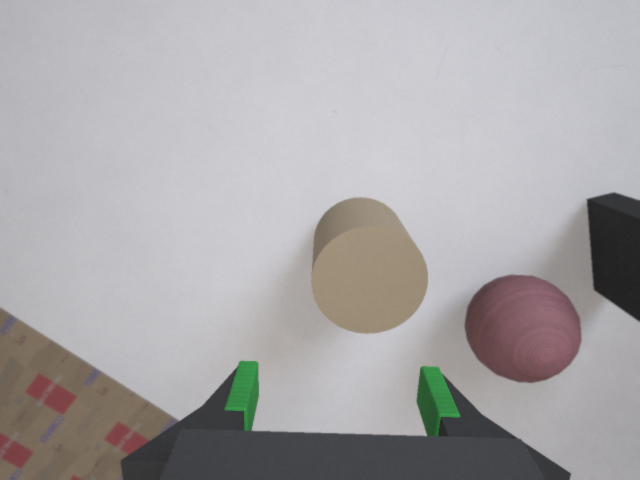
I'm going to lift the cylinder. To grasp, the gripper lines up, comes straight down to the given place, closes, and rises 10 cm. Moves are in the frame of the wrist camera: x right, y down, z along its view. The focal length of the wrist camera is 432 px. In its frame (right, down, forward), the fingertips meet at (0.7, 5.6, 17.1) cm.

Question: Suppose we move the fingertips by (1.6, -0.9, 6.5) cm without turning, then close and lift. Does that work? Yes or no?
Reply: No

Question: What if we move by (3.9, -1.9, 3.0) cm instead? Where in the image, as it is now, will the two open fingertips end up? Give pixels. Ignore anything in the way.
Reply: (351, 318) and (486, 322)

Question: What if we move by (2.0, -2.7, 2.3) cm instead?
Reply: (311, 302) and (451, 306)

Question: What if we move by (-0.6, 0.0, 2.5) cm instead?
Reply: (253, 361) and (391, 365)

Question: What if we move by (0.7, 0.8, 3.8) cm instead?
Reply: (284, 371) and (414, 375)

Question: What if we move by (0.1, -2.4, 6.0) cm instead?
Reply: (276, 298) and (394, 302)

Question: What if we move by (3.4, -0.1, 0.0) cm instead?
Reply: (344, 375) and (503, 380)

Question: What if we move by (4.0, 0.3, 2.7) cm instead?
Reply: (354, 366) and (491, 370)
